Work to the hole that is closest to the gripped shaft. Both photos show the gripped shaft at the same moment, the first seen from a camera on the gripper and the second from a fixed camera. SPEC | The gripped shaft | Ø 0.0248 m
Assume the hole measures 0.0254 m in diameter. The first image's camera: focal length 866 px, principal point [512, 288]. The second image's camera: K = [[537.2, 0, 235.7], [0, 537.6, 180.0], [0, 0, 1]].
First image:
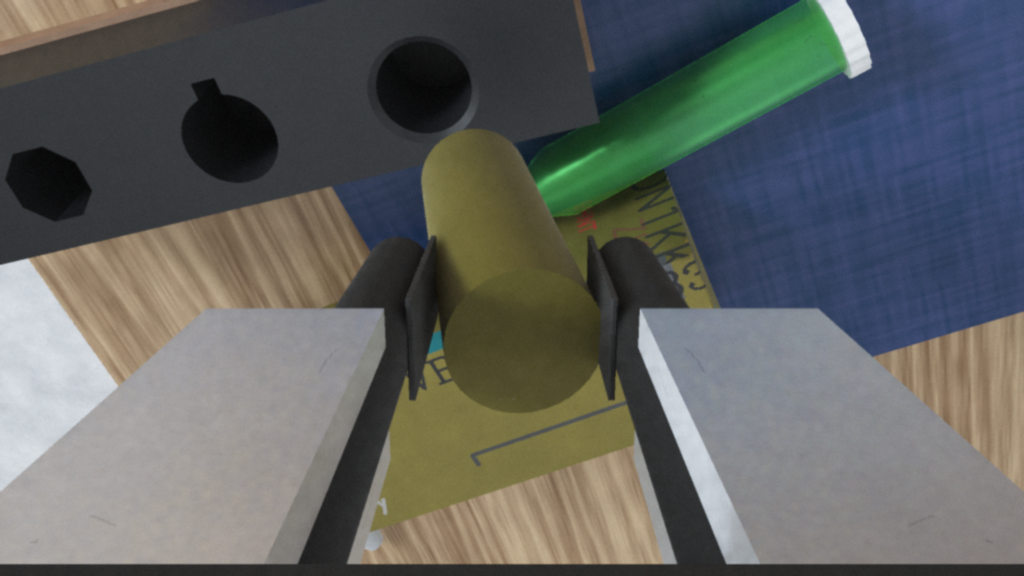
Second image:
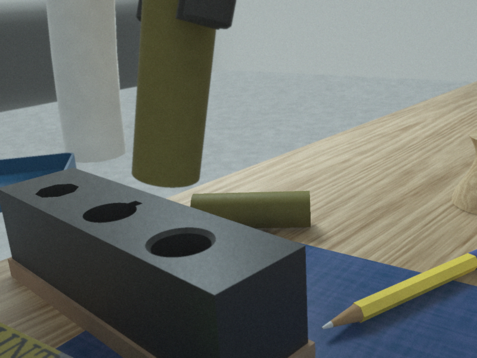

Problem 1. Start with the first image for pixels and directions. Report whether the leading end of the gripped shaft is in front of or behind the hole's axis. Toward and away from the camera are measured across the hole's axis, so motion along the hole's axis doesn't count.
Behind
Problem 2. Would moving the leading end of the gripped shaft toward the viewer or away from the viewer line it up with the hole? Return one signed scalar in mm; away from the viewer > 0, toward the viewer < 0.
-5.9
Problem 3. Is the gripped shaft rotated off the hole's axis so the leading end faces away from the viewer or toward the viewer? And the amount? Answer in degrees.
9.7° away
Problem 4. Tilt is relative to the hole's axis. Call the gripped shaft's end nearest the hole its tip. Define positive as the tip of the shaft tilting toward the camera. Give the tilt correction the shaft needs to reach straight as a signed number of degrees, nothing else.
9.7
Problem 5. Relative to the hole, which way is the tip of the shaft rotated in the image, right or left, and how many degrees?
Left, 6.1 degrees
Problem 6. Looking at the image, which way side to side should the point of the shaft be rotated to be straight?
Right
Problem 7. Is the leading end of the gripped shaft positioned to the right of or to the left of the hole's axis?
Right
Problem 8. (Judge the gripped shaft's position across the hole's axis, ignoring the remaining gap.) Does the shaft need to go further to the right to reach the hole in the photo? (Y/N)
N
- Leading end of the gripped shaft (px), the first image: [474, 180]
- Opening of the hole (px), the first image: [423, 91]
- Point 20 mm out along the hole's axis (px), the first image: [416, 121]
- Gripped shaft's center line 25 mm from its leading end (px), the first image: [485, 217]
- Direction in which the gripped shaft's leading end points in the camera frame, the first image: [-0.13, -0.42, 0.90]
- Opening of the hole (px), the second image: [180, 241]
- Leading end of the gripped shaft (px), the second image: [165, 174]
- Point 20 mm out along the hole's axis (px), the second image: [175, 196]
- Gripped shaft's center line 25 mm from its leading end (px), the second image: [171, 107]
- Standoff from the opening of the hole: 34.6 mm
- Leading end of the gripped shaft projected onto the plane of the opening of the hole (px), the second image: [175, 260]
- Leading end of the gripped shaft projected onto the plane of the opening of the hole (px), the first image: [479, 122]
